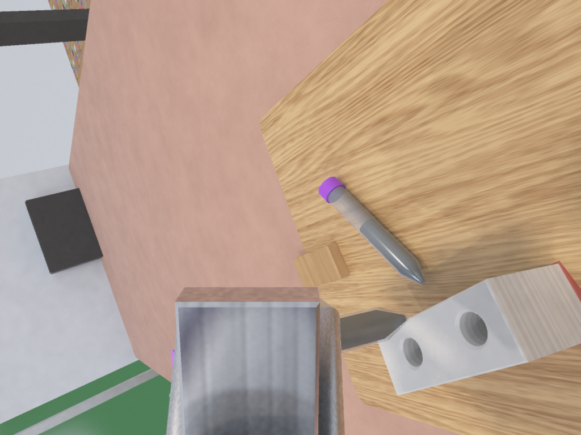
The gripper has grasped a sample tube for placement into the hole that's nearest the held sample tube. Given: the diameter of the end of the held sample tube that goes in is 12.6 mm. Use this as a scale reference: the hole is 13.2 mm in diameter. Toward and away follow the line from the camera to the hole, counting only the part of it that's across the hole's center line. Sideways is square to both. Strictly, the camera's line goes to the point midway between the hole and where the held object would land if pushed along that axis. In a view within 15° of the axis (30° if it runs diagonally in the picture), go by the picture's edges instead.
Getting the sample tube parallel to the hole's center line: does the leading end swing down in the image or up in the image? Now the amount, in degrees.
0 deg

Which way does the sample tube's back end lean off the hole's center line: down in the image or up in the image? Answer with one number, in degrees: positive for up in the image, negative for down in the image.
0

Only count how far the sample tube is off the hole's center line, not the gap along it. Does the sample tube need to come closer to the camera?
Yes.

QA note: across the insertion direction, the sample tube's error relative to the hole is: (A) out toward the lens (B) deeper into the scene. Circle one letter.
B

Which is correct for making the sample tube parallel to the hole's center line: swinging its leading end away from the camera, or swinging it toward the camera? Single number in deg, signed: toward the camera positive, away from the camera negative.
-3

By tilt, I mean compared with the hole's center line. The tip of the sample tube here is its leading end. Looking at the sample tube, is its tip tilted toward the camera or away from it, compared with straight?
toward

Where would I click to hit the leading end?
(405, 317)

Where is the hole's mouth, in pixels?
(470, 329)

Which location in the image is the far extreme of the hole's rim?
(458, 332)

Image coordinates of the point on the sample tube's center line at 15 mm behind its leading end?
(372, 326)

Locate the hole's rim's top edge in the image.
(464, 312)

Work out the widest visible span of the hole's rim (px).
37 px

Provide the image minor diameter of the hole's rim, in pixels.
25 px

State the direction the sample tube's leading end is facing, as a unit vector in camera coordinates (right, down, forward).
[0.91, -0.11, 0.39]

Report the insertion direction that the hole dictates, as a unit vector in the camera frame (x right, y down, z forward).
[0.90, -0.09, 0.43]

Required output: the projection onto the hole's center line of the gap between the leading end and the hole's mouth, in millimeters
23.2 mm

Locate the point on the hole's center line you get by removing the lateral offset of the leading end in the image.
(424, 342)

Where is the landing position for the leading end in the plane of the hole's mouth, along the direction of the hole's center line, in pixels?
(450, 306)
